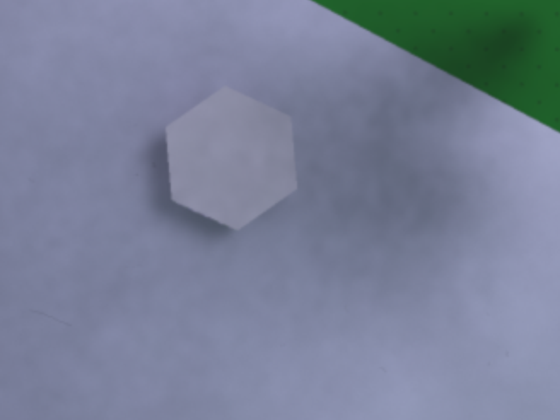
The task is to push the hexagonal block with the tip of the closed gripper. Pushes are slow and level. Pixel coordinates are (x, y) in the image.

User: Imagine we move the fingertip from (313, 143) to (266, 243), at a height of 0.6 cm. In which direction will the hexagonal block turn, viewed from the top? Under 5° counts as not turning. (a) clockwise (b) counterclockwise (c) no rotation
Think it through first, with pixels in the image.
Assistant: In the image, it goes mostly down.
The center of mass is at (230, 159).
The push's line passes right of the center of mass.
Pushing down, right of the center of mass, turns it clockwise.
Answer: a
